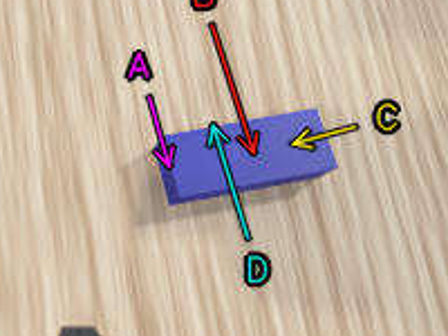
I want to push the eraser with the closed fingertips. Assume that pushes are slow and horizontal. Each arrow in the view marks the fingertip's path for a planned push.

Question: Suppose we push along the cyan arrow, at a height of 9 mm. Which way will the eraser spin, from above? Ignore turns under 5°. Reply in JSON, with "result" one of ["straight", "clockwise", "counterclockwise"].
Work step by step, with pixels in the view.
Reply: The push goes from (248, 238) to (213, 125).
In the view, it goes mostly up.
The center of mass is at (242, 157).
The push's line passes left of the center of mass.
Pushing up, left of the center of mass, turns it clockwise.
Answer: {"result": "clockwise"}
